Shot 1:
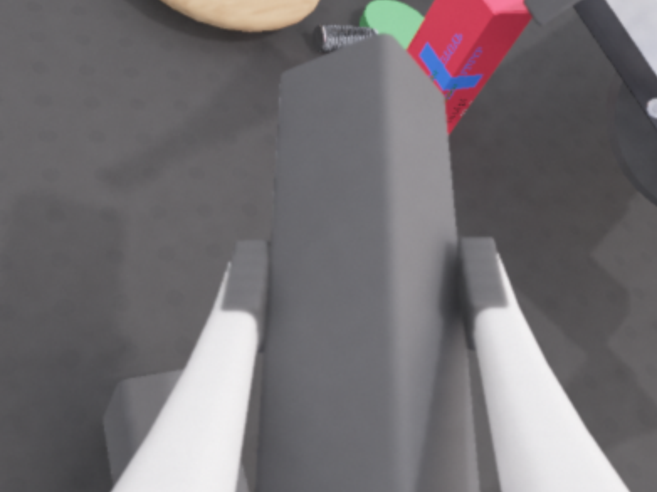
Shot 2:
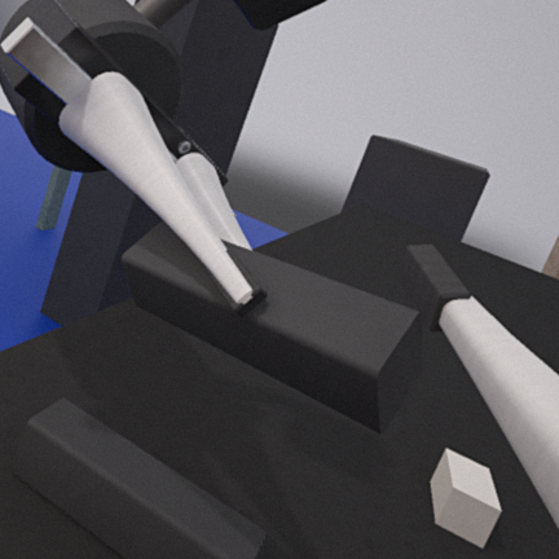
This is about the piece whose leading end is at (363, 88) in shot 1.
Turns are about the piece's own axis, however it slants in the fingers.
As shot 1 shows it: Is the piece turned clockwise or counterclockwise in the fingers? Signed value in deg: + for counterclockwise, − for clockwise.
30
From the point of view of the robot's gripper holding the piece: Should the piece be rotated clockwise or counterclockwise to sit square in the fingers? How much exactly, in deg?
30° clockwise
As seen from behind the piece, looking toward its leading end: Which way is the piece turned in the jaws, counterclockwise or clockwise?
counterclockwise
